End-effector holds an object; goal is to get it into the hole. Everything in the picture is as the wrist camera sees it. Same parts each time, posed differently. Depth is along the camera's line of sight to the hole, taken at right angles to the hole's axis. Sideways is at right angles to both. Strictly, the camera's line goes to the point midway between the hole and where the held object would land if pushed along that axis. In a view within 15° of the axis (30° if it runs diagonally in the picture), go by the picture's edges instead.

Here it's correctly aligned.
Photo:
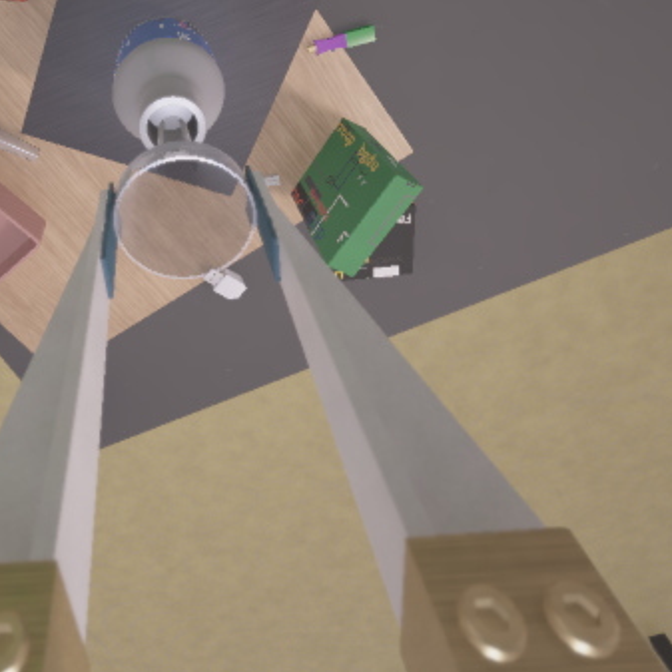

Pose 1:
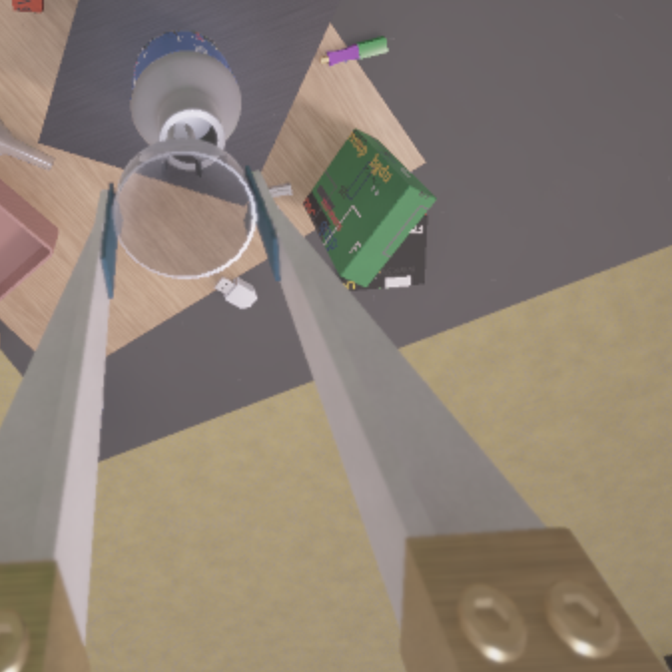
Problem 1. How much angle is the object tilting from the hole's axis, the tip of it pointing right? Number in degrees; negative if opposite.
2

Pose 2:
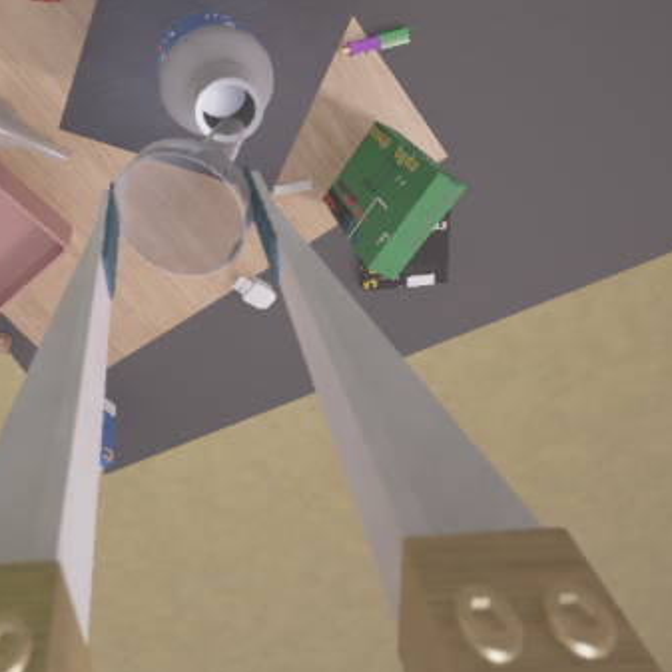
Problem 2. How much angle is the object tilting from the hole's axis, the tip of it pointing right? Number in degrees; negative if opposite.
20

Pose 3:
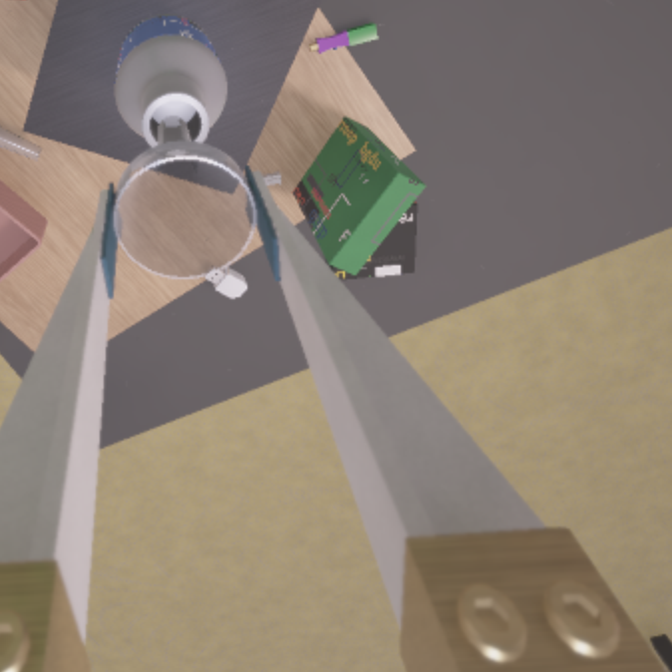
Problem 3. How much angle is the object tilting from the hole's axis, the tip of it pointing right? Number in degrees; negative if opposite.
0

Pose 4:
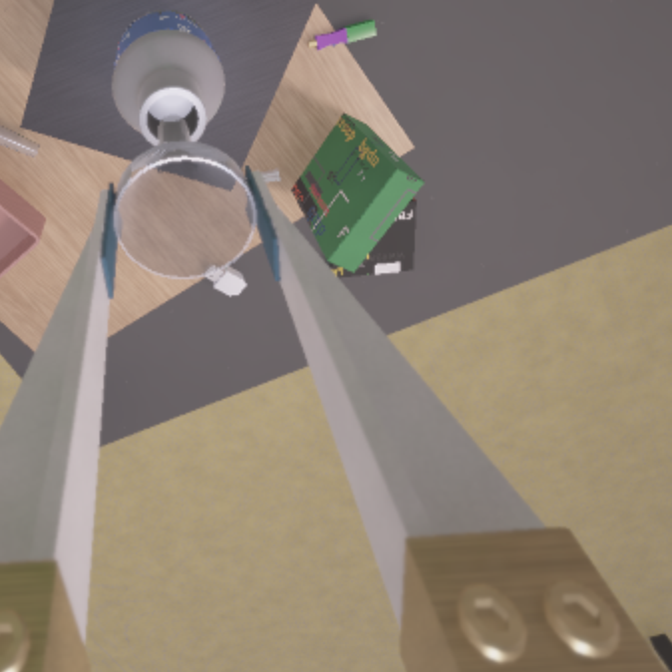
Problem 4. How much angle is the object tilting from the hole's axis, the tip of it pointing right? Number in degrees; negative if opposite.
0

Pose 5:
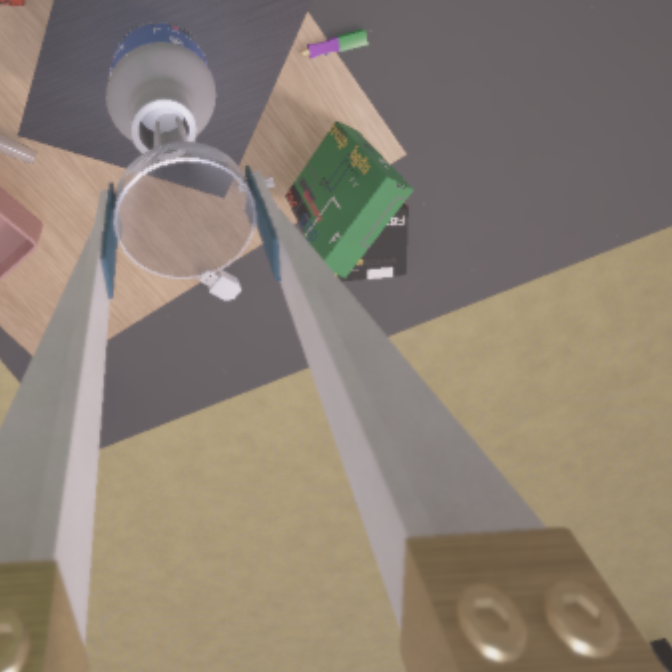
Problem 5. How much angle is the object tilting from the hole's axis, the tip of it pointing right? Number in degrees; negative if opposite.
-1
